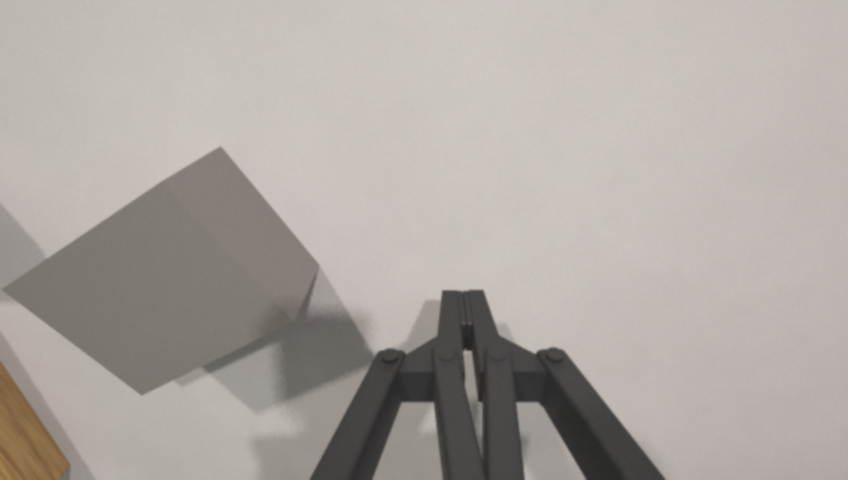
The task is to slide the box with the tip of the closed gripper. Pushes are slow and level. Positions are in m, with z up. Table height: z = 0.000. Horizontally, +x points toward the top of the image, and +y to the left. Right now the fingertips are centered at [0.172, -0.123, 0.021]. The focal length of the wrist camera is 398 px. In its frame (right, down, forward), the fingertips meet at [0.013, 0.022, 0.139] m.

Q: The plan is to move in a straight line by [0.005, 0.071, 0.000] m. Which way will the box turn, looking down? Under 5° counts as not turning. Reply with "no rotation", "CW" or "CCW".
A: no rotation
